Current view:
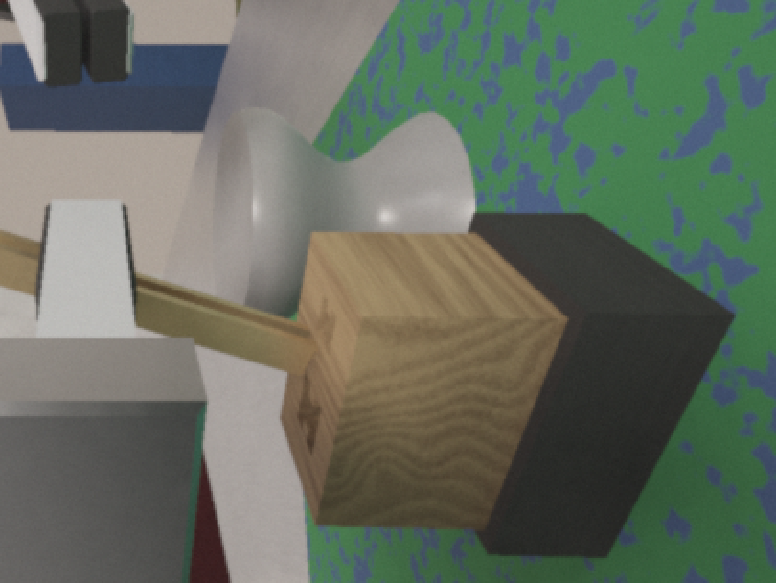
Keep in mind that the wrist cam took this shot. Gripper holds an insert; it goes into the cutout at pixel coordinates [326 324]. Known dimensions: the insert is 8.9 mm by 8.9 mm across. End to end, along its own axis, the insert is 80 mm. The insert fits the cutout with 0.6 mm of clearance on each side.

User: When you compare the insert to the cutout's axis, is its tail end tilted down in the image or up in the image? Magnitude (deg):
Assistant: Up, 15°

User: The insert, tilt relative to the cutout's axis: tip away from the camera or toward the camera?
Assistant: Away

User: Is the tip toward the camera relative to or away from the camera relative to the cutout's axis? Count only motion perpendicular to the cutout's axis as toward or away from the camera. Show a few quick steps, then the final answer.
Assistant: Tip at [305, 351], cutout at [326, 324]
Gap along the axis ≈ 1.6 mm
Pushed straight in, it lands at [312, 351]
Its miss has a component of 14.6 px away from the camera
Scale that way ≈ 1.35 px/mm
Offset = 14.6 / 1.35 = 10.8 mm
So: Away

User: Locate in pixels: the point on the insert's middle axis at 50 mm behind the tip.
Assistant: [107, 290]

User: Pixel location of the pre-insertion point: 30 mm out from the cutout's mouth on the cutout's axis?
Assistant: [191, 322]

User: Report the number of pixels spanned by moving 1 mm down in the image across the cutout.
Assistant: 4.5
